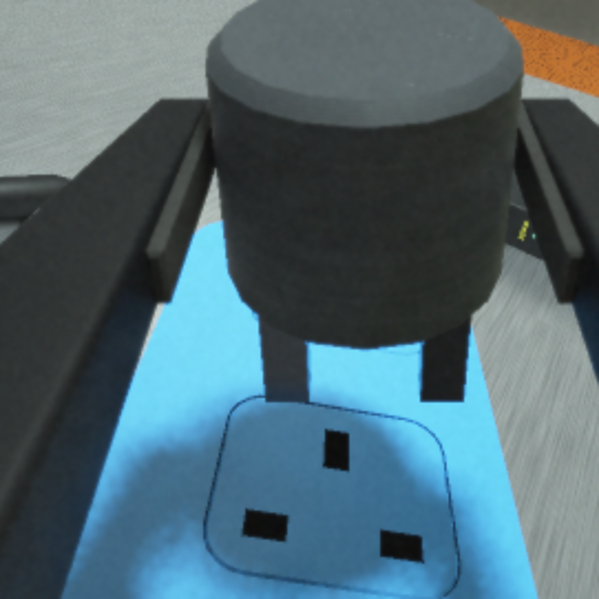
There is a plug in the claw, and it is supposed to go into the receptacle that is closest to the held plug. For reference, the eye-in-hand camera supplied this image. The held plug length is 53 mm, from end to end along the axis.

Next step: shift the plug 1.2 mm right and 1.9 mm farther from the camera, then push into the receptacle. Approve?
Not yet. Tilt the plug's tail end 10 degrees right and 11 degrees farther from the camera, pivoting on its tip. Then make that move, and push it straight in.
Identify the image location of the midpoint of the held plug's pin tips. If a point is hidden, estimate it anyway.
(364, 340)
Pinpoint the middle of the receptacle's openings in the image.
(335, 484)
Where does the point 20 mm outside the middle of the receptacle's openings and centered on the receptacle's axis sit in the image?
(359, 390)
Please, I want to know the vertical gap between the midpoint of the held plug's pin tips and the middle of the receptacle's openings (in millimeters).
30.8 mm
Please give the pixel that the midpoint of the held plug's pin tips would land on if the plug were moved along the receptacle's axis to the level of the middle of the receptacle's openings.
(326, 491)
